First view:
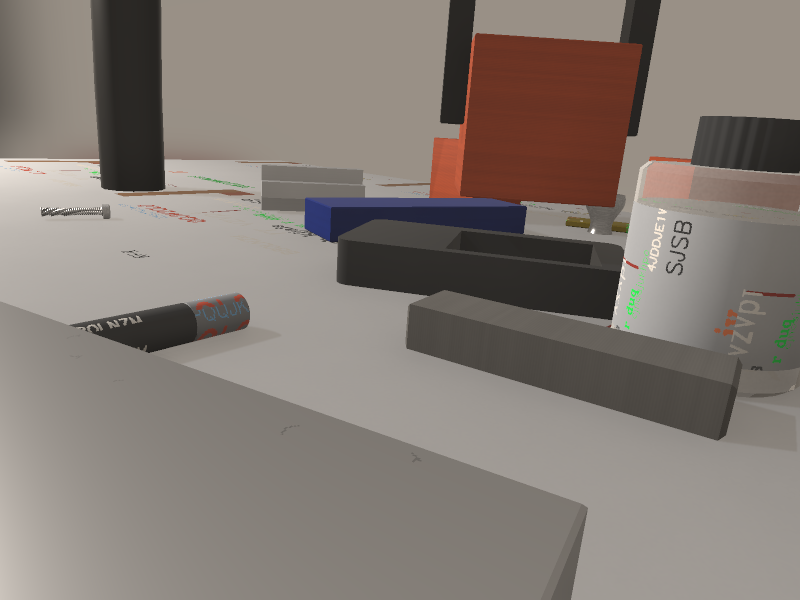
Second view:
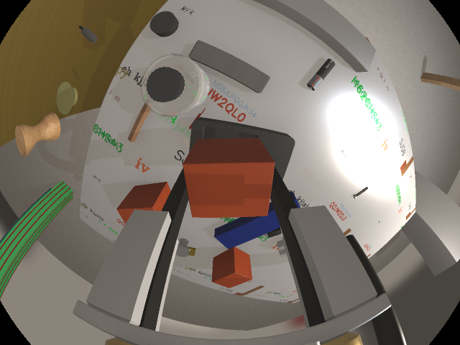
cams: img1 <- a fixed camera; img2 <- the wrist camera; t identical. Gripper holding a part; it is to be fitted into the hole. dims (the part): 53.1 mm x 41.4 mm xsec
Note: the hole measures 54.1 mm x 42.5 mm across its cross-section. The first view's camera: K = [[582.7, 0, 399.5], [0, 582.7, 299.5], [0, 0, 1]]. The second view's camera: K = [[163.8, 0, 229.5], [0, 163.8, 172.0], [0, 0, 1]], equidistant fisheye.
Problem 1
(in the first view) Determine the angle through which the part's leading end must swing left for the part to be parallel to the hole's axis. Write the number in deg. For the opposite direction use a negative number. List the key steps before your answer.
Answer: Leading end at (527, 195)
50 mm back along its center line: (545, 52)
If it were straight, that would be at (545, 52)
The difference has a component of 0.0 px right
At about 2.89 px/mm, that's 0.0 / 2.89 = 0.0 mm
Its back end leans asin(0.0 / 50) = 0° that way
Final answer: 0
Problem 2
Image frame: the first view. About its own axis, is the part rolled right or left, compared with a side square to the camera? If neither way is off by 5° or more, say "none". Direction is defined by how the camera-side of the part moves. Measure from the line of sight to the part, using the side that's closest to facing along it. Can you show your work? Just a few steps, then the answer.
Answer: Across its leading end, its midline runs from (456, 190) to (597, 200)
Square to the camera, that would run from (457, 189) to (600, 202)
So it's rolled about 10° right
Final answer: Right
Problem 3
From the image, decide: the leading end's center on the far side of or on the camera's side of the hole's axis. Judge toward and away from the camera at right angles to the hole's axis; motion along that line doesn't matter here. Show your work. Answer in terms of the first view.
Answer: The first view: leading end at (527, 195), hole at (523, 246)
The second view: leading end at (228, 160), hole at (227, 150)
Let g be the gap along the axis, d the offset away from the first view's camera, and s the offset to the right in the first view
s ≈ -1.3 mm
In the first view it looks 19.2 mm out along the axis: 0.98 g + 0.18 d = 19.2
In the second view it looks 8.6 mm out along the axis: 0.34 g + 0.93 d - 0.15 s = 8.6
Solving: g = 19.2 mm, d = 2.0 mm
Final answer: Far side
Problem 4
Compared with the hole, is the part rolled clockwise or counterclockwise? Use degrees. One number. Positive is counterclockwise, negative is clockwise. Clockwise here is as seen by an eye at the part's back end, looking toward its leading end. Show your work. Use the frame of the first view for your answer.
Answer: Across its leading end, its midline runs from (456, 190) to (597, 200)
Matched to the hole, that would run from (457, 189) to (600, 202)
So it's rolled about 11° counterclockwise
Final answer: 11
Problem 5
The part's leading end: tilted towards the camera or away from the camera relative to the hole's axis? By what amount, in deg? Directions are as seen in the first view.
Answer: 0°
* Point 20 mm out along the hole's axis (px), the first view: (530, 193)
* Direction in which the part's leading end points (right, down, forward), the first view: [-0.07, 0.96, 0.28]
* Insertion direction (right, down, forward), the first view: [-0.07, 0.96, 0.28]
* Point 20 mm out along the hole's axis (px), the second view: (227, 158)
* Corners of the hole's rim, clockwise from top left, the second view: (203, 125), (258, 135), (248, 173), (198, 165)
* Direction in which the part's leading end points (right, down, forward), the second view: [-0.02, -0.46, 0.89]
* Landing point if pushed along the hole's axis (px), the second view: (228, 152)
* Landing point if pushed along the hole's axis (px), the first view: (520, 245)
